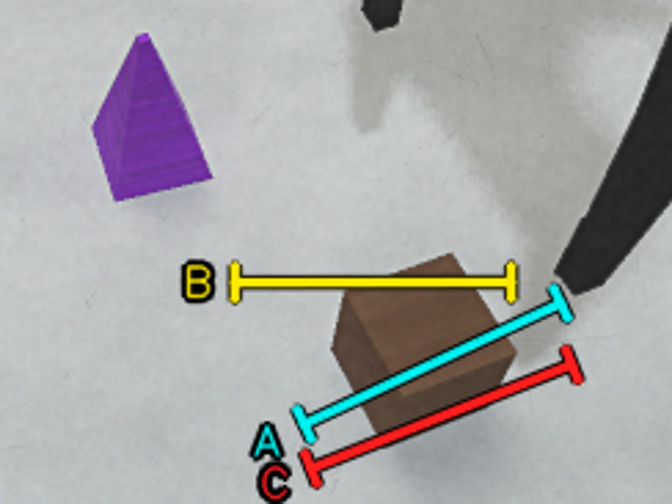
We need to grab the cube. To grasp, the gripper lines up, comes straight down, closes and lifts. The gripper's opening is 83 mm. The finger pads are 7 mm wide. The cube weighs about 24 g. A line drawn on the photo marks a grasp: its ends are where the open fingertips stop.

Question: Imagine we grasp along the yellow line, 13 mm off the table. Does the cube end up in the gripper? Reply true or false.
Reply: false
